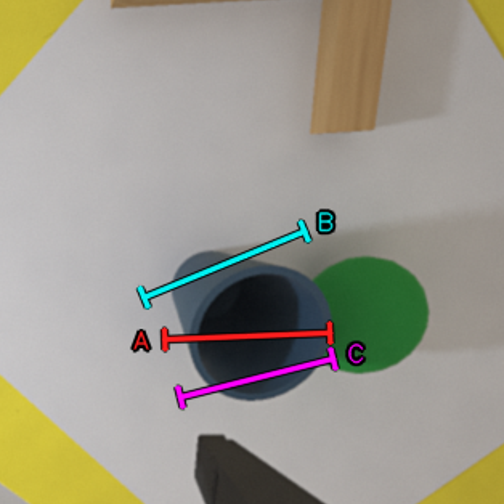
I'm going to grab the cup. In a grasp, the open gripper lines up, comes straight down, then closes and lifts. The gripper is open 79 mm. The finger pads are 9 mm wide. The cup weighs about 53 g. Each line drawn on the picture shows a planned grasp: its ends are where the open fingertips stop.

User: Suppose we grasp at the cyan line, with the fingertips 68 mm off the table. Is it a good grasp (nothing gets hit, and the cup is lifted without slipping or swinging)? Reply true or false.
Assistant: false
